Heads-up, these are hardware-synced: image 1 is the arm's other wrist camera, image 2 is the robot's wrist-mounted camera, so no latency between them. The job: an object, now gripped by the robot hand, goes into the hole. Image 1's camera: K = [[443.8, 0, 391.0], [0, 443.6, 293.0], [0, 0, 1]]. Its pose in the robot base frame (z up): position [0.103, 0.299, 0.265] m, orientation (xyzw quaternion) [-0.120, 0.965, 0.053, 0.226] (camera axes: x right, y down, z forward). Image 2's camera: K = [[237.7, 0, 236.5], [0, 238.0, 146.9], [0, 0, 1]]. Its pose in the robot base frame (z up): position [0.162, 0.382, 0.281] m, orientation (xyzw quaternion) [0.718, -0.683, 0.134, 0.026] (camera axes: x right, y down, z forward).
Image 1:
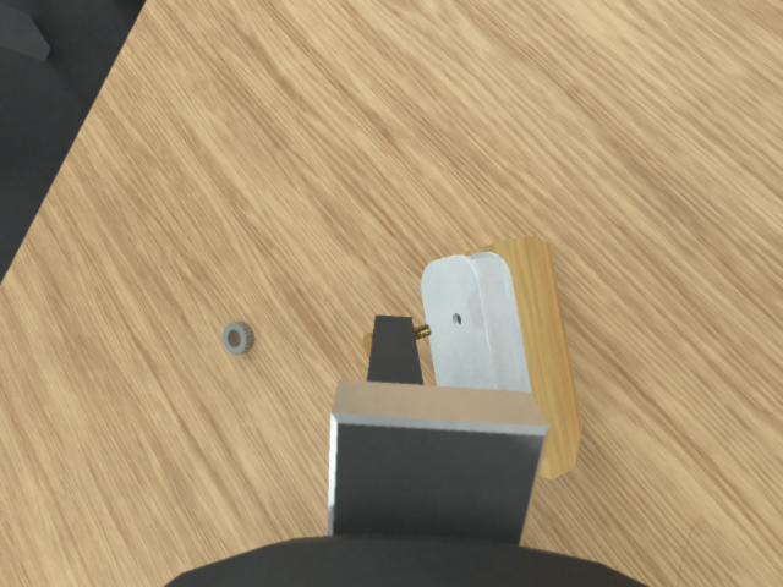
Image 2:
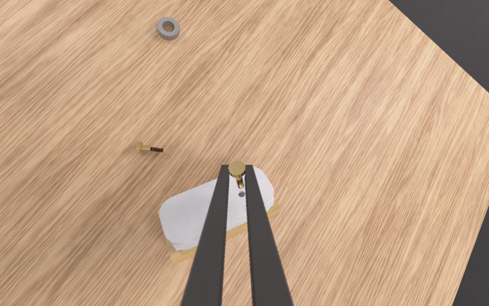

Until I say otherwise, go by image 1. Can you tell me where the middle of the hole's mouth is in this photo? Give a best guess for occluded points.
(456, 319)

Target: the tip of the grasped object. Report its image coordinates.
(427, 329)

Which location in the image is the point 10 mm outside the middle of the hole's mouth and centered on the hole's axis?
(437, 323)

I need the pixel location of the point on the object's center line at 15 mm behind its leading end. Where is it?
(395, 340)

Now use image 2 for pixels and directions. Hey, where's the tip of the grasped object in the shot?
(241, 186)

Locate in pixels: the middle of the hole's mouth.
(241, 194)

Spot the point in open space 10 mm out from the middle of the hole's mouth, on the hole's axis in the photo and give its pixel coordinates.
(241, 188)

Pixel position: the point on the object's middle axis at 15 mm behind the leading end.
(238, 176)

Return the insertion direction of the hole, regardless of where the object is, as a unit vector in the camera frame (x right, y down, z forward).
[0.00, 0.61, 0.79]

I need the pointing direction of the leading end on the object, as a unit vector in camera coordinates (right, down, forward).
[0.12, 0.61, 0.78]

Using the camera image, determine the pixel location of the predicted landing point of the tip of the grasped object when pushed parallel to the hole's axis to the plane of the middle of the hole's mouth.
(240, 196)

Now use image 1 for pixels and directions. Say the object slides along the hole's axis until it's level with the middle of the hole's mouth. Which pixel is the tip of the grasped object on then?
(459, 323)

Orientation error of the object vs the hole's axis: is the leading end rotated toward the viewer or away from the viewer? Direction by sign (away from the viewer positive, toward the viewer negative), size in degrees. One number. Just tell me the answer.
-4

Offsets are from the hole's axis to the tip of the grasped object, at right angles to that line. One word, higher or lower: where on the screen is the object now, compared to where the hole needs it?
lower

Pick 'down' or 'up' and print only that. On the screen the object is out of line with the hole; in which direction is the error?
down

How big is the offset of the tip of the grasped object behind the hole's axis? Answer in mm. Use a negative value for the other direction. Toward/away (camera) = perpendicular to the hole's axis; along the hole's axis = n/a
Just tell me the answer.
-1.2

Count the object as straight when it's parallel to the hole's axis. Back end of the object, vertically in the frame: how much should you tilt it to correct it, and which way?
6°, up

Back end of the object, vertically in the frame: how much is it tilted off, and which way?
6°, down

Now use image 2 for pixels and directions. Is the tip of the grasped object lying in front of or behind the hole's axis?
in front

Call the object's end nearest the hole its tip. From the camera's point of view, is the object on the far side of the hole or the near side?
The near side

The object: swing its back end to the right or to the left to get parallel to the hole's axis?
right

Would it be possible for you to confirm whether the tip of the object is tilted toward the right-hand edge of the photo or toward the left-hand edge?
It is tilted toward the right-hand edge.
